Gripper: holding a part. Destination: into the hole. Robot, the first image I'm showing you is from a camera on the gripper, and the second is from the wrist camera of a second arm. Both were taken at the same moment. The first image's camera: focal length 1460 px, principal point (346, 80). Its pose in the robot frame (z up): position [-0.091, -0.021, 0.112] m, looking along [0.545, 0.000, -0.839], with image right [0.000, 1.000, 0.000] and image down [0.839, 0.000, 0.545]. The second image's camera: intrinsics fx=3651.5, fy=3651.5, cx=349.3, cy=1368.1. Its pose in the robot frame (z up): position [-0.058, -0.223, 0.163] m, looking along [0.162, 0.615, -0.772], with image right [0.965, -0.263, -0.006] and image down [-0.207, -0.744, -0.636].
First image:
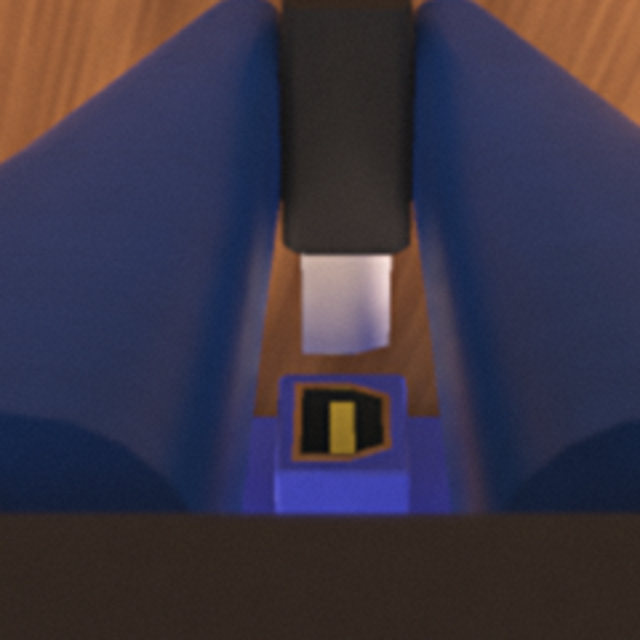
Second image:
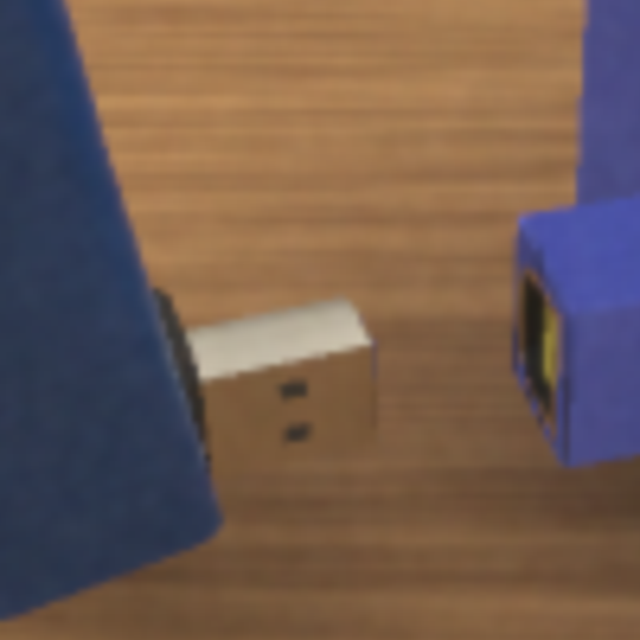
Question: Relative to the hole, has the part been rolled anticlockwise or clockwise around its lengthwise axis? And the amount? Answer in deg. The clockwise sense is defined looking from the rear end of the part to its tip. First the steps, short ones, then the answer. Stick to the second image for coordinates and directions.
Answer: Across its tip, its midline runs from (359, 311) to (366, 411)
Matched to the hole, that would run from (359, 311) to (366, 411)
So it's rolled about 0°
Answer: 0°

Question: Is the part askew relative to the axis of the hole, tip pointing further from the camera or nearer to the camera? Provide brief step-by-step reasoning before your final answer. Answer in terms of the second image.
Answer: If it were straight, the part would be seen about 78° from end-on
It's seen about 80° from end-on
Its rear end leans 80 - 78 = 2° further from the camera, so its tip points nearer to the camera
Answer: Nearer
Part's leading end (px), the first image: (346, 326)
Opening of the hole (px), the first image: (342, 421)
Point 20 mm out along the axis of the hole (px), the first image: (341, 254)
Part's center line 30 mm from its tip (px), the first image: (346, 23)
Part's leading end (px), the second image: (362, 362)
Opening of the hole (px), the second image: (539, 342)
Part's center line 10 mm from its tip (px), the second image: (219, 393)
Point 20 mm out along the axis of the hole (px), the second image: (254, 390)
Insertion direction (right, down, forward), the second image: [0.96, -0.21, 0.16]
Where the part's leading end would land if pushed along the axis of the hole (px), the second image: (537, 332)
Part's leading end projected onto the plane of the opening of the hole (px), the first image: (346, 425)

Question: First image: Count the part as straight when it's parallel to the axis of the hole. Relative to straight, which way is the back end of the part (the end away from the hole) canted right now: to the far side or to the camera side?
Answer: Far side

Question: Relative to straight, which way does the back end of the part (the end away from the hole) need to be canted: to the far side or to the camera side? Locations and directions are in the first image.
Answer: Camera side
